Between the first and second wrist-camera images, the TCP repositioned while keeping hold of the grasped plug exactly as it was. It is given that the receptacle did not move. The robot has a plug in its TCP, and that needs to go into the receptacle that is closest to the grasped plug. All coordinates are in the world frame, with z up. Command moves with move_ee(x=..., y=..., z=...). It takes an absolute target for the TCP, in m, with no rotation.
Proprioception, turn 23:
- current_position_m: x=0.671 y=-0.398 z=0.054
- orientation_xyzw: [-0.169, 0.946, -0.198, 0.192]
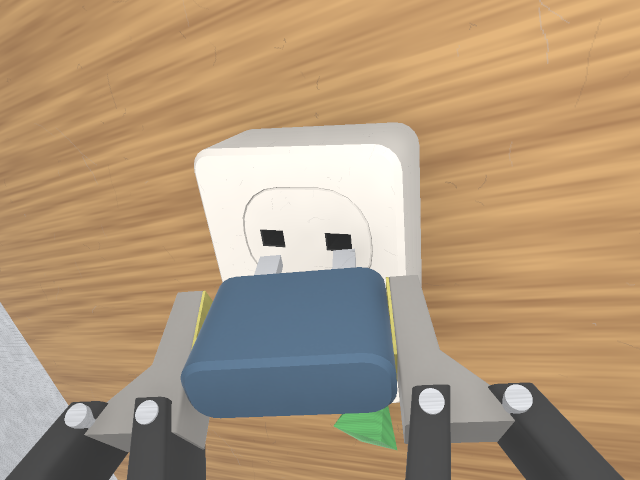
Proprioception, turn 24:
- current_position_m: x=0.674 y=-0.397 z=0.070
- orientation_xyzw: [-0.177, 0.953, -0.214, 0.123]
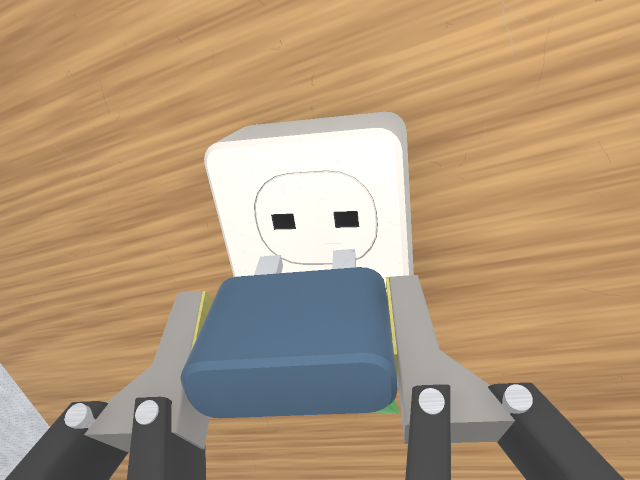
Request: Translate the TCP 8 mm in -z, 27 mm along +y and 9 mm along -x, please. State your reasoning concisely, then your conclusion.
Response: Now at x=0.674 y=-0.397 z=0.070
Move by x=-0.009 y=0.027 z=-0.008
x: 0.674 - 0.009 = 0.665
y: -0.397 + 0.027 = -0.370
z: 0.070 - 0.008 = 0.062
=> move_ee(x=0.665, y=-0.370, z=0.062)
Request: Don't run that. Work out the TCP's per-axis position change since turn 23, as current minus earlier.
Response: x=0.003 y=0.001 z=0.016
